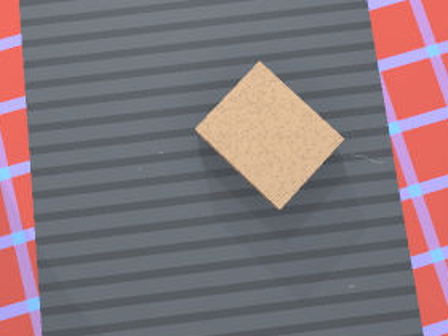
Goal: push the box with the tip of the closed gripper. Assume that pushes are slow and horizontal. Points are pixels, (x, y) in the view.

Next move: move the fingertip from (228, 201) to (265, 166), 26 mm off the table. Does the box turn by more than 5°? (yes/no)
yes
